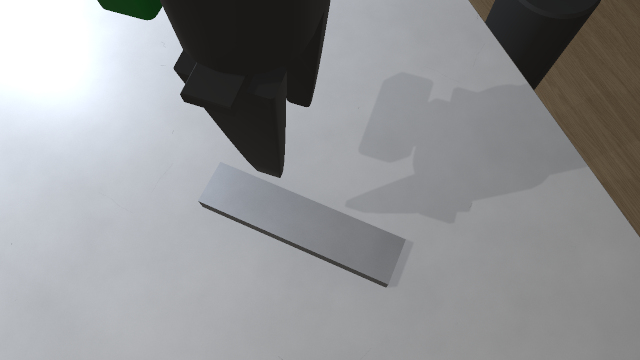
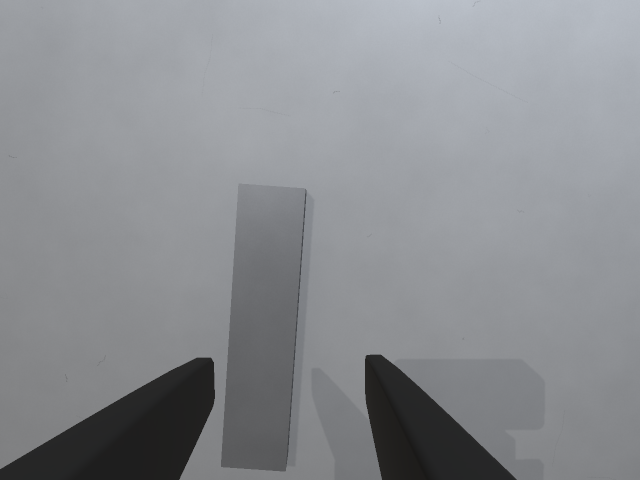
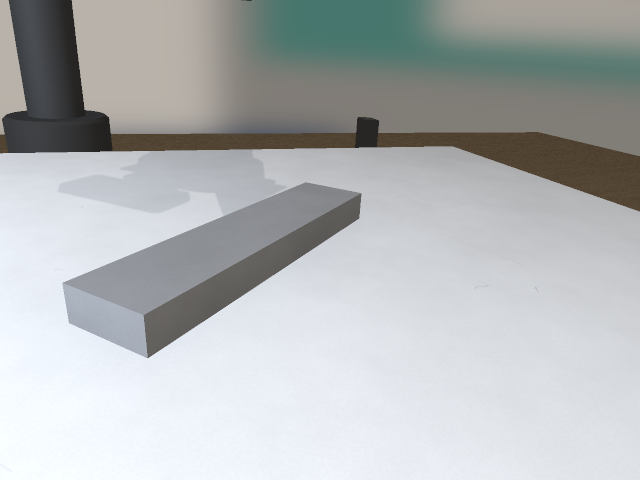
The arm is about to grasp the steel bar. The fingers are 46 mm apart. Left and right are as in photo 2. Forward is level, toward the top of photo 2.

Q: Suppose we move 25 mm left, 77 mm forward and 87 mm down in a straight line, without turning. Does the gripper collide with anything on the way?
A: No.
